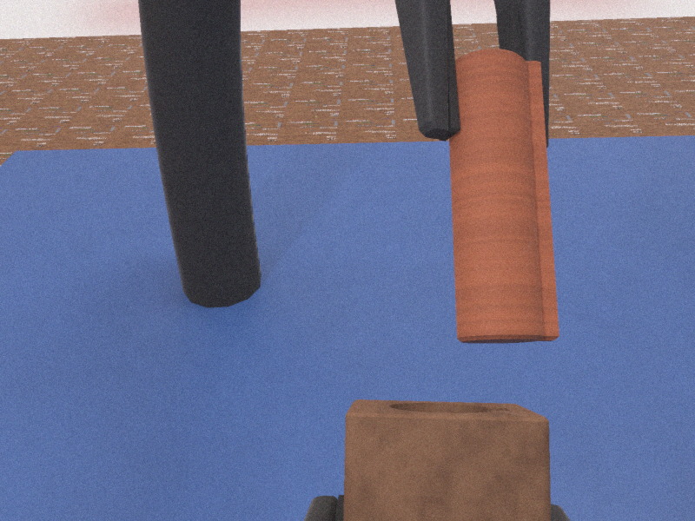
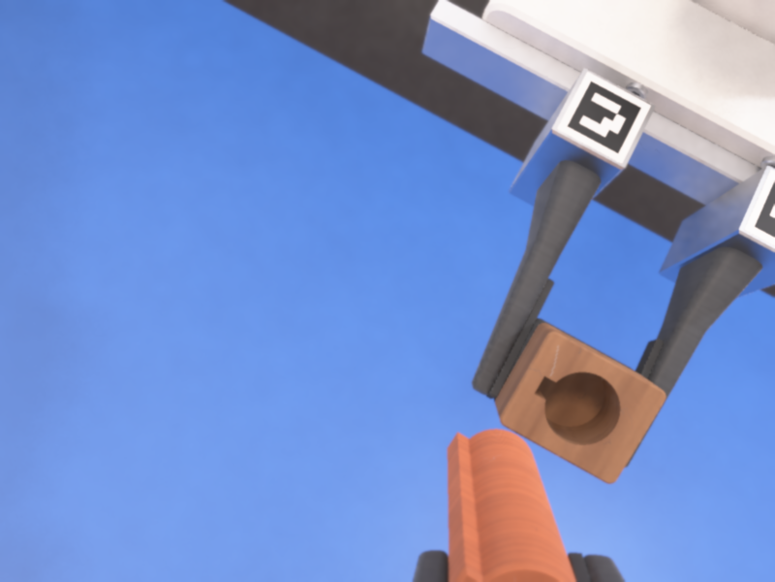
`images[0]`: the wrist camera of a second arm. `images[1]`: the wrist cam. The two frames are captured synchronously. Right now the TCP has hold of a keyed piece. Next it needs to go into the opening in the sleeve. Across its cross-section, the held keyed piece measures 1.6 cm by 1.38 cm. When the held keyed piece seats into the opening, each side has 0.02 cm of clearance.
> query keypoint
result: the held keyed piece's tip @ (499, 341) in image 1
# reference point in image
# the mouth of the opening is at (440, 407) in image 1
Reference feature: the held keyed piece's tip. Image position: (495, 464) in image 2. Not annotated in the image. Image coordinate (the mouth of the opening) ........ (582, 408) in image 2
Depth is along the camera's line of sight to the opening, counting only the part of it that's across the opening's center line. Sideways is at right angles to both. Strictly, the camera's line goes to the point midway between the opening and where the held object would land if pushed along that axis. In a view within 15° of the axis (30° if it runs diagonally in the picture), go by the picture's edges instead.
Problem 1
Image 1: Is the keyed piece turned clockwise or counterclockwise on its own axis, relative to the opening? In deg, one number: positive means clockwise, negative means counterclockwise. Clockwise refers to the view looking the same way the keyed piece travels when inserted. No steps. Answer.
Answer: 2

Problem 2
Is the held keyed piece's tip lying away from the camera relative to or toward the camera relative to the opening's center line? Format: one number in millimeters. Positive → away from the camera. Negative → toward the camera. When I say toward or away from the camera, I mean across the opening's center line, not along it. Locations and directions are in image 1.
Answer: 16.7

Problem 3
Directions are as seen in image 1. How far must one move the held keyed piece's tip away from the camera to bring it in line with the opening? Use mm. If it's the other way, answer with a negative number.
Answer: -16.7

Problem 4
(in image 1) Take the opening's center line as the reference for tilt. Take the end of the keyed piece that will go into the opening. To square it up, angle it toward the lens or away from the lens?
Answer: Away from the lens

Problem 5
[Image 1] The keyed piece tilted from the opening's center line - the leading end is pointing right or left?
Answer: right

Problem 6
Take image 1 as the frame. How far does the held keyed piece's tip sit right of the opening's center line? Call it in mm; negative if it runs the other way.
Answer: 8.8
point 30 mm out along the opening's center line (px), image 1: (440, 195)
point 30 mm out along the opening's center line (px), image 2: (620, 455)
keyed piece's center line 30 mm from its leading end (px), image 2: (510, 544)
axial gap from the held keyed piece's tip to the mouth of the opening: 9.4 mm
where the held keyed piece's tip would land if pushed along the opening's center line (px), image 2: (492, 449)
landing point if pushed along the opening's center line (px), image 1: (500, 400)

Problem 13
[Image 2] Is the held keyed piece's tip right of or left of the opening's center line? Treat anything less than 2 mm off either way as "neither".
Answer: left

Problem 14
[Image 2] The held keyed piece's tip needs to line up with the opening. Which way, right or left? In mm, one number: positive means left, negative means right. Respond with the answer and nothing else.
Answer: -18.8
